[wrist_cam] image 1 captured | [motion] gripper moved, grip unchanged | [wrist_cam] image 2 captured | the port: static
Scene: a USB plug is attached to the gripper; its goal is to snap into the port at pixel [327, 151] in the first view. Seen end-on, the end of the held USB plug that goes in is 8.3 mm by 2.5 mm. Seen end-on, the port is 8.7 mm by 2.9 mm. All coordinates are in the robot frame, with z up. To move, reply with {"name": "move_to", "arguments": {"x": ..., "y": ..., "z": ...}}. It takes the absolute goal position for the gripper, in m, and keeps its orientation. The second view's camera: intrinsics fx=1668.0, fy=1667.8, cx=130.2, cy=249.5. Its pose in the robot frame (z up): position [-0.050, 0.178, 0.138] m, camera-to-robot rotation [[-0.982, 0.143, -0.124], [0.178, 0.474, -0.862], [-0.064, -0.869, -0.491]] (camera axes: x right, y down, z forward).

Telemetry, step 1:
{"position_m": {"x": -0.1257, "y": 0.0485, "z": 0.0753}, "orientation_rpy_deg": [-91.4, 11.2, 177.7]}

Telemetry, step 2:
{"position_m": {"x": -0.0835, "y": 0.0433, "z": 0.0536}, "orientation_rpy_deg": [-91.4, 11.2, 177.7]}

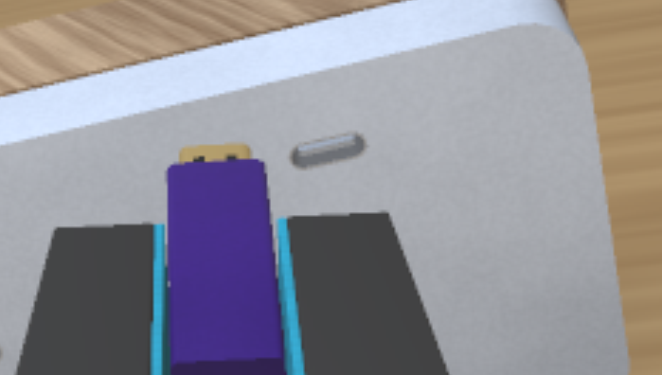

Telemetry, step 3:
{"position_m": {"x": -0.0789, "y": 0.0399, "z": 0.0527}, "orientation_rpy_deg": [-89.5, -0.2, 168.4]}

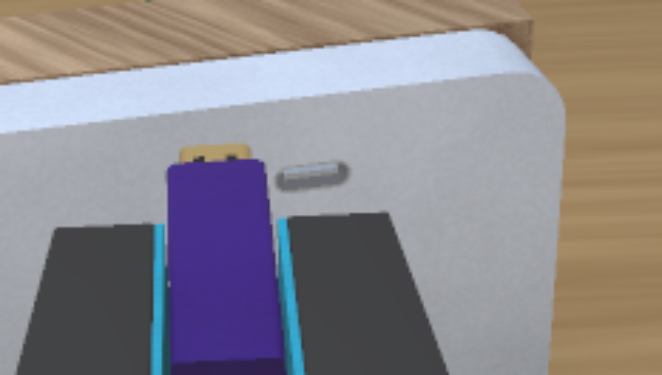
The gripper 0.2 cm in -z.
{"name": "move_to", "arguments": {"x": -0.0789, "y": 0.0399, "z": 0.0507}}
